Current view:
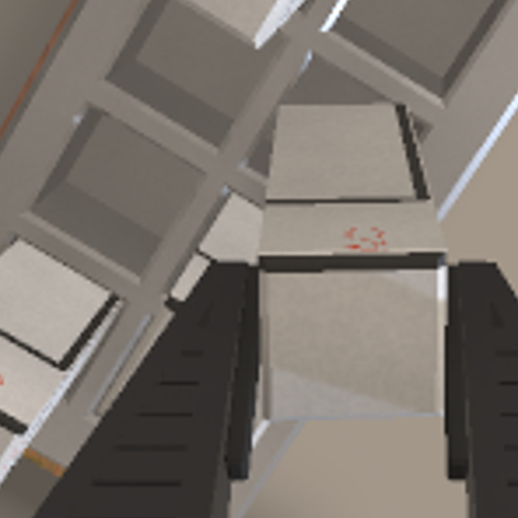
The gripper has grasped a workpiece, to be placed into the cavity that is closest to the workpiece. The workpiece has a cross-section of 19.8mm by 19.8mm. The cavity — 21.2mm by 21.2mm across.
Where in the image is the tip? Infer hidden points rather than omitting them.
[343, 163]
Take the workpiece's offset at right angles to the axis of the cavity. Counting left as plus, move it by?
2 mm
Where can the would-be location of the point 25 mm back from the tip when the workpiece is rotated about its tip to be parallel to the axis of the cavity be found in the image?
[328, 211]
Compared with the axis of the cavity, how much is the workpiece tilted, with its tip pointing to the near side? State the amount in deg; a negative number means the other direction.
1
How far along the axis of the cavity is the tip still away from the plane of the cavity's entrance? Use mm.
3 mm
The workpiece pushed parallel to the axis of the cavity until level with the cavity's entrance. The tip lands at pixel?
[345, 159]
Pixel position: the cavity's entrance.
[334, 147]
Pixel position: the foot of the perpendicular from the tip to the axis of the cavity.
[332, 151]
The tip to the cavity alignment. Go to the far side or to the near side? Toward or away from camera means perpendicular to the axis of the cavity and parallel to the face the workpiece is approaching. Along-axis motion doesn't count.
near side
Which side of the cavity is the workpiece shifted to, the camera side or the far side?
The far side, 1 mm.
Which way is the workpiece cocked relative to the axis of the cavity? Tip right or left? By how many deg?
6° left
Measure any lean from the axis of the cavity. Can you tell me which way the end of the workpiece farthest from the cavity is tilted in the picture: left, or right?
Right
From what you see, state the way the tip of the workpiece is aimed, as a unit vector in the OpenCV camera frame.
[-0.06, -0.27, 0.96]
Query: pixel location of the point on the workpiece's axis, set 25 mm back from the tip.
[346, 219]
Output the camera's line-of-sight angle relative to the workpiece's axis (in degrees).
18
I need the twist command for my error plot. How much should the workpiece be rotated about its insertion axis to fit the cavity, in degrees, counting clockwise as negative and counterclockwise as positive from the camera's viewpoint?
-32°
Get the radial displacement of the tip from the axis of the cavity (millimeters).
3
